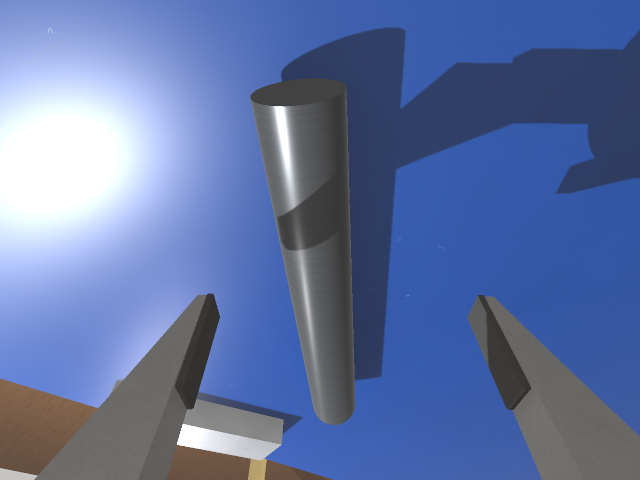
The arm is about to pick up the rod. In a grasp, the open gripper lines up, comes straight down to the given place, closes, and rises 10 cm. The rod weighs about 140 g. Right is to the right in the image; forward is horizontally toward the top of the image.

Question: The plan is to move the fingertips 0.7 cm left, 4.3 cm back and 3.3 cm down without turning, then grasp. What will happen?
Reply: It's held firmly, and lifts cleanly.

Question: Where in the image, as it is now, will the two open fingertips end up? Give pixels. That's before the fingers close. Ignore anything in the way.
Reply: (235, 309) and (410, 310)

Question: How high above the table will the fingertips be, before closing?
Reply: 1.7 cm

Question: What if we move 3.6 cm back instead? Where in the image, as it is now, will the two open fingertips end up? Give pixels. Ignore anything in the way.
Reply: (234, 361) and (446, 361)

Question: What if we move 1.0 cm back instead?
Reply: (222, 322) and (463, 323)

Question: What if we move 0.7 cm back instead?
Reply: (220, 316) and (466, 317)

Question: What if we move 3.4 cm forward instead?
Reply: (194, 228) and (505, 230)
